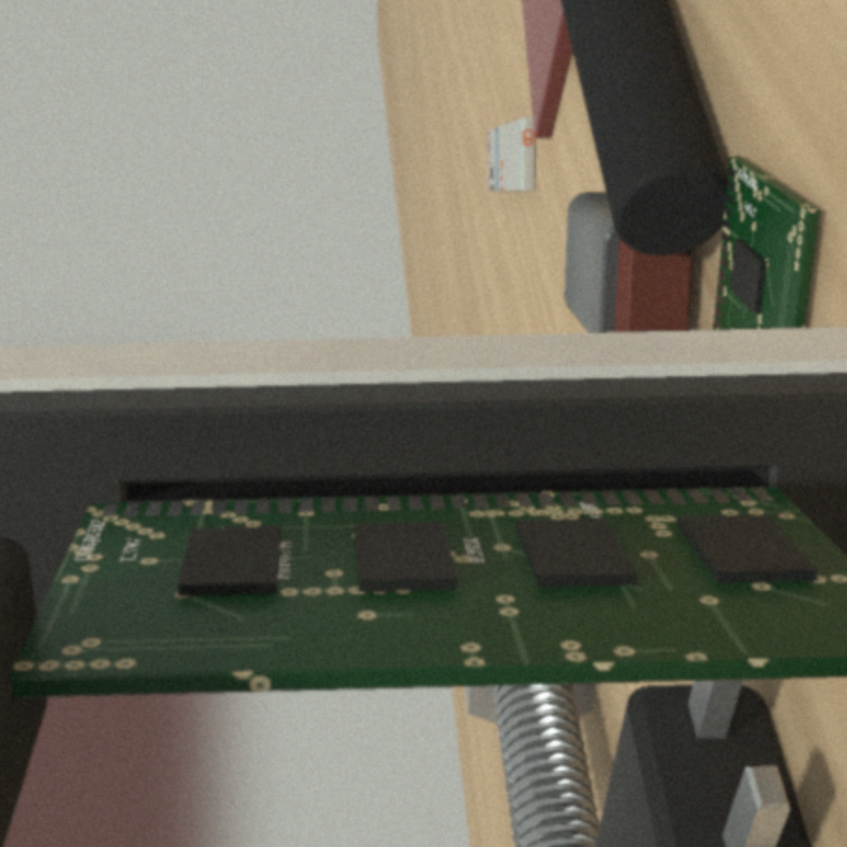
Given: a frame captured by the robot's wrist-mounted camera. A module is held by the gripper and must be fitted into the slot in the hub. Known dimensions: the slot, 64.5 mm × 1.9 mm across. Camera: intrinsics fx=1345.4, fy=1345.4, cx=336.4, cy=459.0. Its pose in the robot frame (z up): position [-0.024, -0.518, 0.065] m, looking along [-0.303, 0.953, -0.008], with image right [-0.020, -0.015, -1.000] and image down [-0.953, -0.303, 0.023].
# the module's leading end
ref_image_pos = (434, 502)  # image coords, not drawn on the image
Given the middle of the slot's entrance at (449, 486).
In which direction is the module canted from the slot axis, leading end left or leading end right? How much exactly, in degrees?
0.0 degrees
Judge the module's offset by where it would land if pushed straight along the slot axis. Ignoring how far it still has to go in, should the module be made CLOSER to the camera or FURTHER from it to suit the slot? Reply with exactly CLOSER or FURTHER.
FURTHER
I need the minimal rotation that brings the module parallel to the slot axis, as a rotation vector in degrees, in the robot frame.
[0, 0, 0]
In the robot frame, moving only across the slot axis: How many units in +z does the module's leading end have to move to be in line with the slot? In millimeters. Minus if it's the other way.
-2.2
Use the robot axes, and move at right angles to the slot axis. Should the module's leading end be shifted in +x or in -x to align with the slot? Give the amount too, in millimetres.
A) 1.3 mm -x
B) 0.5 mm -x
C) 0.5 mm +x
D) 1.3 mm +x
A
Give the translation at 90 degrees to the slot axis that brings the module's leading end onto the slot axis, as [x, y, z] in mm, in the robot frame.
[-1.3, 0.0, -2.2]
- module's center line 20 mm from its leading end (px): (455, 587)
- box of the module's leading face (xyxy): [103, 486, 764, 518]
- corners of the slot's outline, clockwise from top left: (133, 485), (763, 470), (761, 488), (134, 503)
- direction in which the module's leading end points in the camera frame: [-0.02, -0.31, 0.95]
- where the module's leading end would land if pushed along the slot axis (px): (427, 474)
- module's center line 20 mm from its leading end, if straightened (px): (455, 586)
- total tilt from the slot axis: 0.2 degrees
